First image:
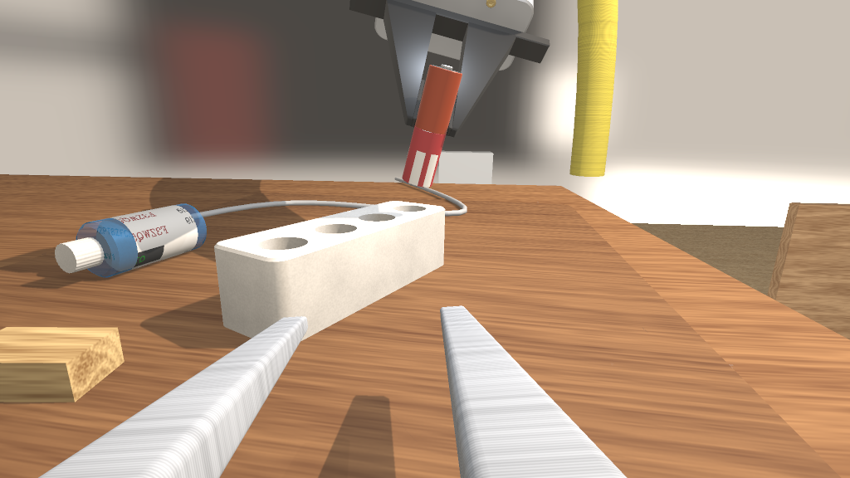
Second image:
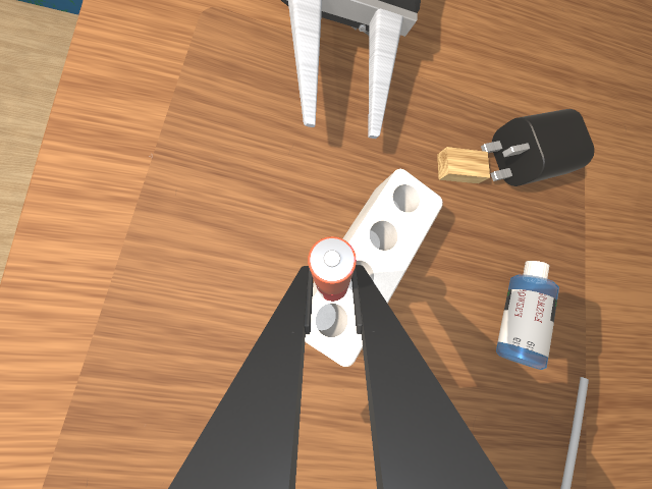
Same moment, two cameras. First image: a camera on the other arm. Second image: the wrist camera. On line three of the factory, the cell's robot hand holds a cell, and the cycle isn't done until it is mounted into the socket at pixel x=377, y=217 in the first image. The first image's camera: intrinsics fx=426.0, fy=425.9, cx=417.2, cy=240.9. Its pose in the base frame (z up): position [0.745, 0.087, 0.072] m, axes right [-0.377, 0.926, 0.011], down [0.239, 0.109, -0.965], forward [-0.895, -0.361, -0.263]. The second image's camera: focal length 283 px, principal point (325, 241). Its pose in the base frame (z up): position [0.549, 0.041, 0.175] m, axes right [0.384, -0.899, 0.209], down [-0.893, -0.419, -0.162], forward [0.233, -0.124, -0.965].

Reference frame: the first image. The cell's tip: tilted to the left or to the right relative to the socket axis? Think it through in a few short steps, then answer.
Tip at (416, 182)
50 mm back along its center line: (446, 68)
If it were straight, that would be at (418, 65)
The difference has a component of 26.8 px to the right
At about 2.36 px/mm, that's 26.8 / 2.36 = 11.4 mm
Its back end leans asin(11.4 / 50) = 13° that way, so its tip points to the left
=> Left
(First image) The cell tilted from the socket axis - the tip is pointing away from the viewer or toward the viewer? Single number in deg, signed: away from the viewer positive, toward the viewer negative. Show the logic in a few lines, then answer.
If it were straight, the cell would be seen about 83° from end-on
It's seen about 75° from end-on
Its back end leans 83 - 75 = 8° toward the viewer, so its tip points away from the viewer
=> 8
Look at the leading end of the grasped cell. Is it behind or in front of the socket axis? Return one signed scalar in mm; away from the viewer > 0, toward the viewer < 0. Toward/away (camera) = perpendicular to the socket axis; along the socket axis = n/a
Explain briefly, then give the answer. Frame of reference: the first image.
The first image: tip at (416, 182), socket at (377, 217)
The second image: tip at (332, 285), socket at (358, 275)
Let g be the gap along the axis, d the offset away from the first image's camera, and s the offset to the right in the first image
s ≈ 18.3 mm
In the first image it looks 16.1 mm out along the axis: 0.98 g + 0.21 d - 0.01 s = 16.1
In the second image it looks 2.8 mm across the axis (down is positive): 0.99 d - 0.11 s = 2.8
Solving: g = 15.6 mm, d = 4.9 mm
=> 4.9
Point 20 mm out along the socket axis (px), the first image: (376, 173)
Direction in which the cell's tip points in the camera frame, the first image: [-0.25, 0.89, 0.39]
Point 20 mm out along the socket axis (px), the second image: (372, 273)
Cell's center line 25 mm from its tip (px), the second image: (332, 275)
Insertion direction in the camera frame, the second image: [-0.21, 0.16, 0.96]
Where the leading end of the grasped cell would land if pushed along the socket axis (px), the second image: (325, 286)
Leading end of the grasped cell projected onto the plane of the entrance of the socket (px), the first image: (416, 215)
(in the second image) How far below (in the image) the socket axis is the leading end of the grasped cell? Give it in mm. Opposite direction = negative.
3.5
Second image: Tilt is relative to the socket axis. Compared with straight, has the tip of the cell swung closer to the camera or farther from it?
farther
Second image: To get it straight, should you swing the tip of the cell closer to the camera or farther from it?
closer
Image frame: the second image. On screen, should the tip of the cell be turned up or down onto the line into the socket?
up
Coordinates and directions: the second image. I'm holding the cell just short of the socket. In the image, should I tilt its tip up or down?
Up
